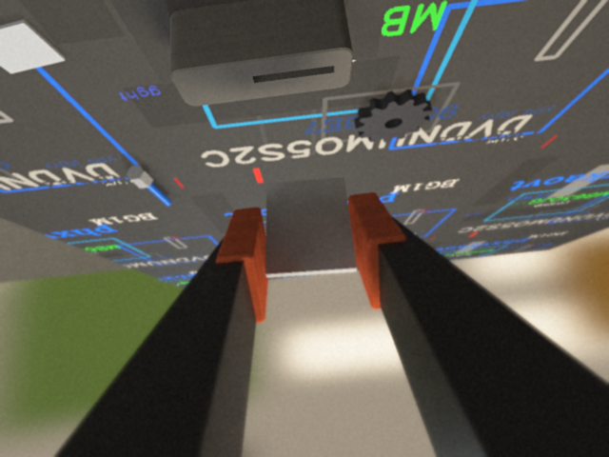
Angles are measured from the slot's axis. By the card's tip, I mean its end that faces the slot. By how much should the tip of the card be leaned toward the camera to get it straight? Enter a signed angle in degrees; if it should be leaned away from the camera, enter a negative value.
18.4°
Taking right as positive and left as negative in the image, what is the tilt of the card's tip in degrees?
2.4°
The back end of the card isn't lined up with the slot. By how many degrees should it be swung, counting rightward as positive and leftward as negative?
+2.4°
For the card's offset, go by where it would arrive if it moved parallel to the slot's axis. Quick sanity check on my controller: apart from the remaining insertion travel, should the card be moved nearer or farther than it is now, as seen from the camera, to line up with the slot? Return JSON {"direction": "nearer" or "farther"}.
{"direction": "nearer"}
